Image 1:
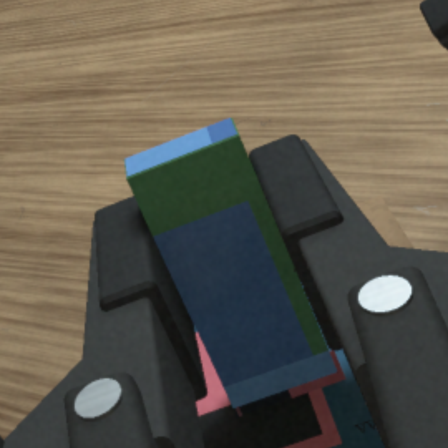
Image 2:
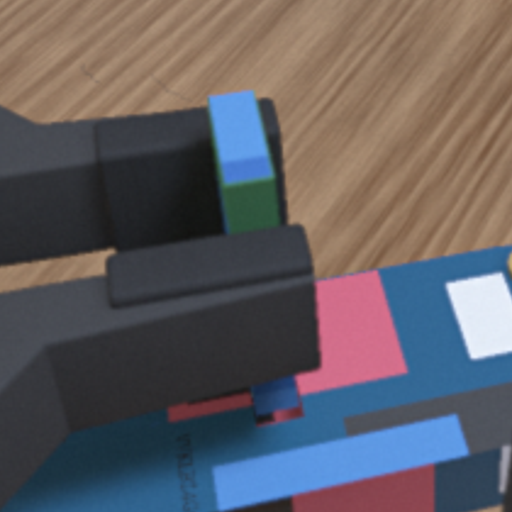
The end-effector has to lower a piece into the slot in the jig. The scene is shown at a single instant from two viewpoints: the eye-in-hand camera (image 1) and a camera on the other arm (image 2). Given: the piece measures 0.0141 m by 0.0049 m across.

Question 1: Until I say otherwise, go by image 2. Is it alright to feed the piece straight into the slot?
Yes. It's lined up and straight, so slide it straight in.
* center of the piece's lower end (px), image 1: [281, 378]
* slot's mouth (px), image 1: [286, 383]
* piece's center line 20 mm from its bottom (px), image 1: [227, 256]
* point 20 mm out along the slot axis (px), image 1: [231, 262]
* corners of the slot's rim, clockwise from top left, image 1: [229, 387], [333, 349], [346, 378], [236, 417]
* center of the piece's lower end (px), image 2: [268, 365]
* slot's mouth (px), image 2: [270, 373]
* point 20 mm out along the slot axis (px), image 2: [256, 255]
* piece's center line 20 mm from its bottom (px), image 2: [253, 247]
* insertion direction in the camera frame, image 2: [-0.05, 0.77, 0.64]
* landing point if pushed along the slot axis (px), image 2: [269, 371]
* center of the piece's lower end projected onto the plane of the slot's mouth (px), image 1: [284, 384]

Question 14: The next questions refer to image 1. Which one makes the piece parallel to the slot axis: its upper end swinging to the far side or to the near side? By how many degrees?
0 deg
